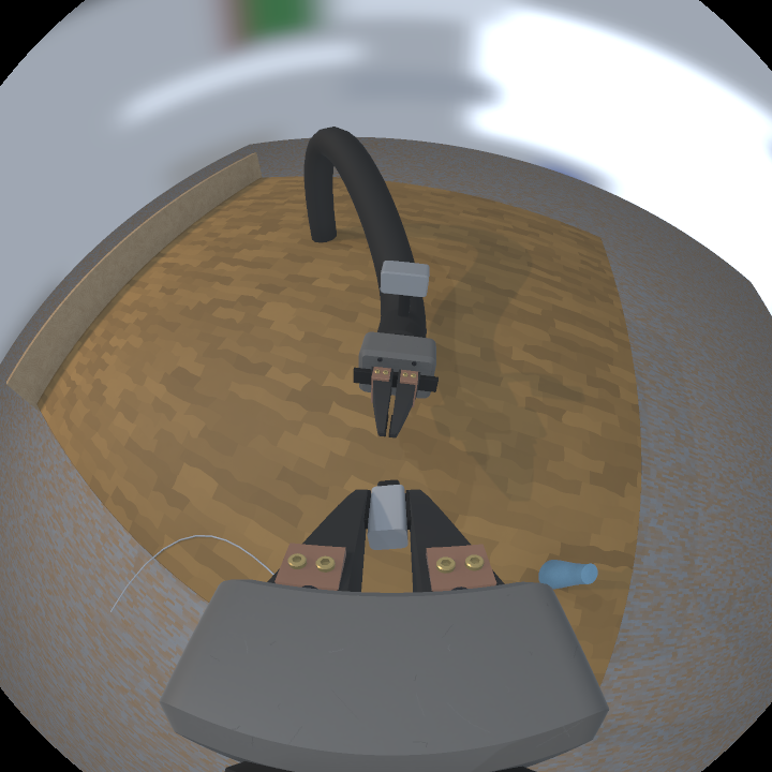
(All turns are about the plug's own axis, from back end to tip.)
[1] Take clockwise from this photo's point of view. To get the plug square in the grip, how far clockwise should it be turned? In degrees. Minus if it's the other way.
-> +7
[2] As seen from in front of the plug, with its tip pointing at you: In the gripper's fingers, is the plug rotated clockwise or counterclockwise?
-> Clockwise
